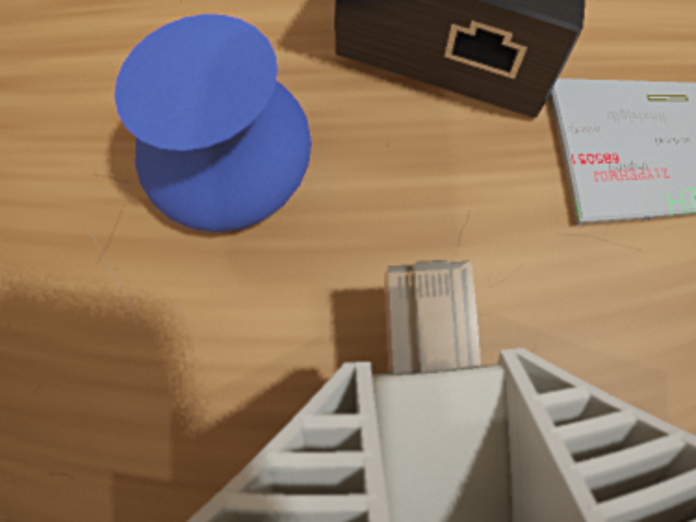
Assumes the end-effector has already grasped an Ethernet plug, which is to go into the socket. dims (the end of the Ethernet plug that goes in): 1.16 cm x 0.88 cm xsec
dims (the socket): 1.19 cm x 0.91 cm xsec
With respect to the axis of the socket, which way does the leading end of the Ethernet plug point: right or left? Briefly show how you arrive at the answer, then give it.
Leading end at [426, 267]
30 mm back along its center line: [438, 473]
If it were straight, that would be at [347, 466]
The difference has a component of 89.5 px right
At about 7.57 px/mm, that's 89.5 / 7.57 = 11.8 mm
Its tail end leans asin(11.8 / 30) = 23° that way, so its leading end points left
Final answer: left

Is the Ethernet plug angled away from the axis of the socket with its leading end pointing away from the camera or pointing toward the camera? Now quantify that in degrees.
toward, 7°

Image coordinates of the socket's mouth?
[484, 51]

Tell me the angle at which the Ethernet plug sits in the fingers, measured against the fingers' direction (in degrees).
40°

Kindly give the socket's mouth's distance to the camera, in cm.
9.5 cm

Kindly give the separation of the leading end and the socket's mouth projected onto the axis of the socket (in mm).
41.8 mm

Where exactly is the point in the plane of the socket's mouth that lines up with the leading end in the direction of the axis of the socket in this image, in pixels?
[492, 57]

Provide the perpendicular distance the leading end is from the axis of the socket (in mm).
1.8 mm

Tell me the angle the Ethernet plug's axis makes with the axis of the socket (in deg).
24°
